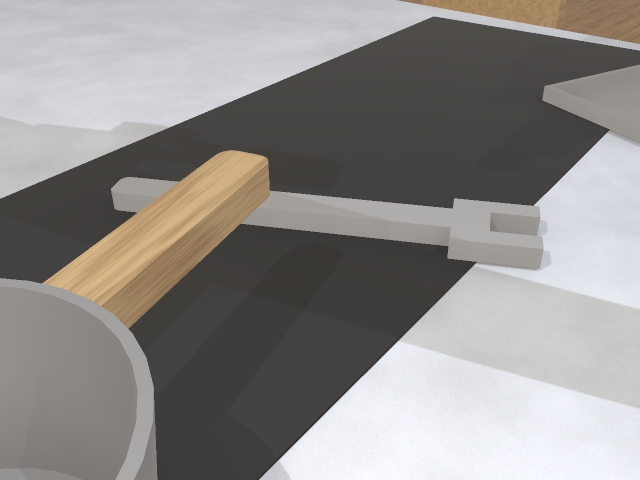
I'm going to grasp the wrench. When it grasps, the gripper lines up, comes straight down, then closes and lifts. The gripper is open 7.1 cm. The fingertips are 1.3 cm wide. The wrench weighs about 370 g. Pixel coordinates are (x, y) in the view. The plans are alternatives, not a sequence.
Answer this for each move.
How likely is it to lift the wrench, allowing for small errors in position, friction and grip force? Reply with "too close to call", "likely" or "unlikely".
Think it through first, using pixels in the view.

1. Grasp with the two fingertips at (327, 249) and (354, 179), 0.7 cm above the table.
Way in: clear.
The fingers overlap it by 0.3 cm from their tips.
Width at the pads: 1.7 cm
Once gripped, the pads press on it head-on.
Weight: about 370 g
Center of mass: (335, 215), 0.3 cm horizontally from the middle of where it's gripped
The pads can hold that.
Answer: likely

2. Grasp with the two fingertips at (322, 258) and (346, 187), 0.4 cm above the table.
Way in: clear.
The fingers overlap it by 0.7 cm from their tips.
Width at the pads: 1.7 cm
Once gripped, the pads press on it head-on.
Weight: about 370 g
Center of mass: (335, 215), 0.1 cm horizontally from the middle of where it's gripped
The pads can hold that.
Answer: likely
